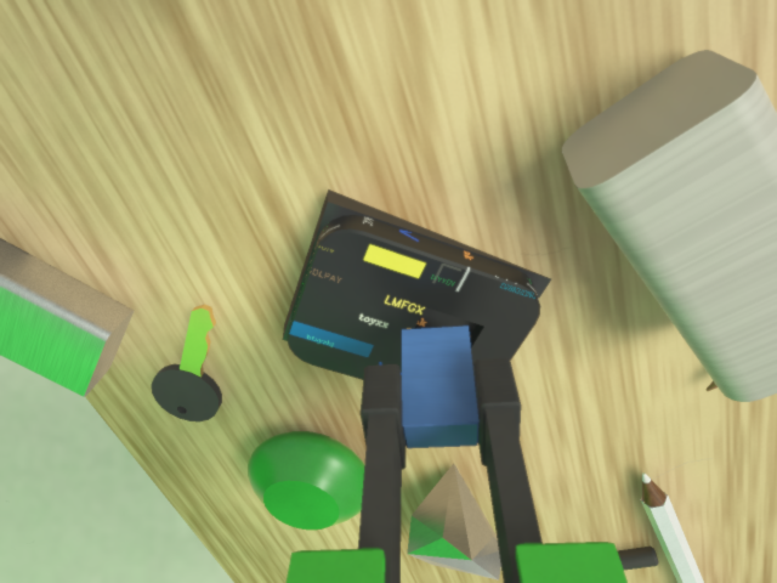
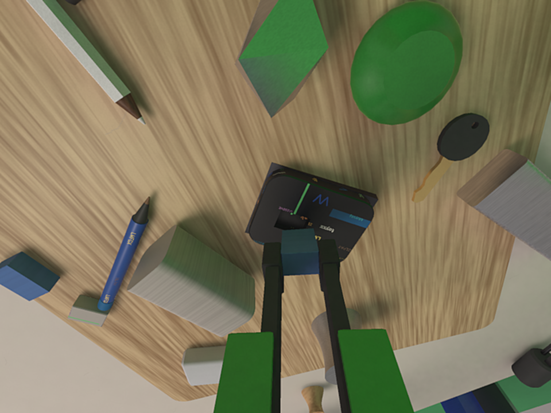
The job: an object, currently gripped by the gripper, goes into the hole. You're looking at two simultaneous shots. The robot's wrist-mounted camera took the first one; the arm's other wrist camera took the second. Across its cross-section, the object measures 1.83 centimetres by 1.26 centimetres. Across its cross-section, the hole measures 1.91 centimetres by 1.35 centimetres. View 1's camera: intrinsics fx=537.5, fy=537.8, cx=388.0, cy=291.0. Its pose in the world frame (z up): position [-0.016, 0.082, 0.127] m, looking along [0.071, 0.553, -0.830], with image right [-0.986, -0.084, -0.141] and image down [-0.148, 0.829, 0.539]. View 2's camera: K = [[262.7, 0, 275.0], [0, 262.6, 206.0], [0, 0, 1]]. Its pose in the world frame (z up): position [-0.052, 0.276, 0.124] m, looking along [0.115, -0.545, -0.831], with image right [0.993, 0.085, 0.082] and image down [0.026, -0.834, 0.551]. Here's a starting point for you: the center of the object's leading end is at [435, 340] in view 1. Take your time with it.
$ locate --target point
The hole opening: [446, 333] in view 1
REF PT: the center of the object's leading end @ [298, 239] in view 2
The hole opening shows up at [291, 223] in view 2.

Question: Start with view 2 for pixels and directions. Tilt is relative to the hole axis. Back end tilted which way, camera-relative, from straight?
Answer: Toward the camera.
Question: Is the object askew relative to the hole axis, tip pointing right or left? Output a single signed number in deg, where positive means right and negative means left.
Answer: 0.4
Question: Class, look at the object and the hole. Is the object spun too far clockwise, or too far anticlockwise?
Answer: anticlockwise
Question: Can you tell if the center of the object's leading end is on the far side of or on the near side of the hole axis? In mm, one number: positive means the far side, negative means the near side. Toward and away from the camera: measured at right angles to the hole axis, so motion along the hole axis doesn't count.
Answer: 5.3
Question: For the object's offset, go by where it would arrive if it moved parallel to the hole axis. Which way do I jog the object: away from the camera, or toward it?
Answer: toward
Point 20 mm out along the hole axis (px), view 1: [449, 380]
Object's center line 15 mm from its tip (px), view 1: [438, 386]
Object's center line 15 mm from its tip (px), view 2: [299, 250]
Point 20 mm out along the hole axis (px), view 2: [293, 244]
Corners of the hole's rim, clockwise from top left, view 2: [281, 209], [310, 219], [301, 235], [273, 226]
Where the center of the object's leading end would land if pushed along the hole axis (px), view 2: [297, 229]
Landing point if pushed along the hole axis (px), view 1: [434, 320]
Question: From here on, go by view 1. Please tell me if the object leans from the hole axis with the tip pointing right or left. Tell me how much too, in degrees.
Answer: Left, 0.4 deg
